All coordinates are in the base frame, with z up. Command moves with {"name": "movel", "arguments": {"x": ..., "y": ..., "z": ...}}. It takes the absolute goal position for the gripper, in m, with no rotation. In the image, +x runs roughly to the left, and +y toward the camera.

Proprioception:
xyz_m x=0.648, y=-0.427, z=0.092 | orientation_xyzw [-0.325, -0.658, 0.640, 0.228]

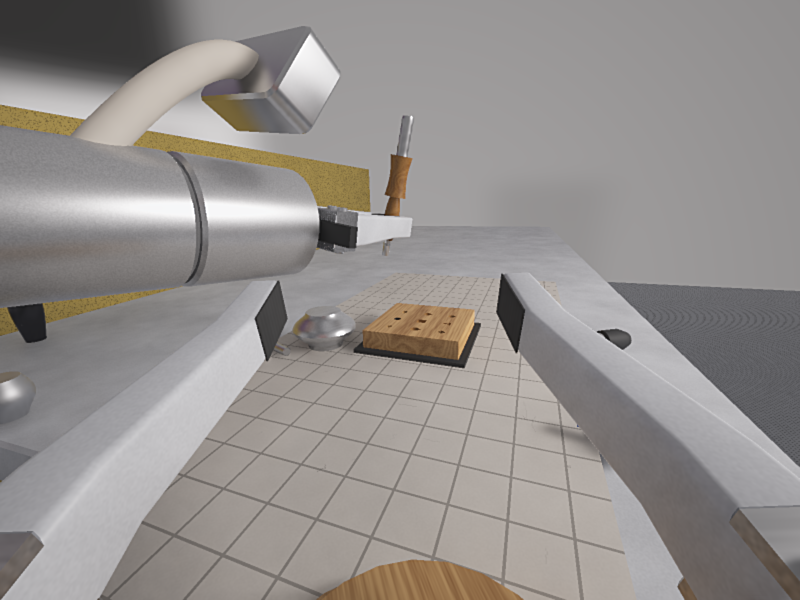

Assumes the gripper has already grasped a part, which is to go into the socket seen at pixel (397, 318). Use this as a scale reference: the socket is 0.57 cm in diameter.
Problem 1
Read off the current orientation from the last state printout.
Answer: [-0.325, -0.658, 0.640, 0.228]
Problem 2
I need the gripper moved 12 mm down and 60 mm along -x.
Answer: {"name": "movel", "arguments": {"x": 0.588, "y": -0.427, "z": 0.080}}
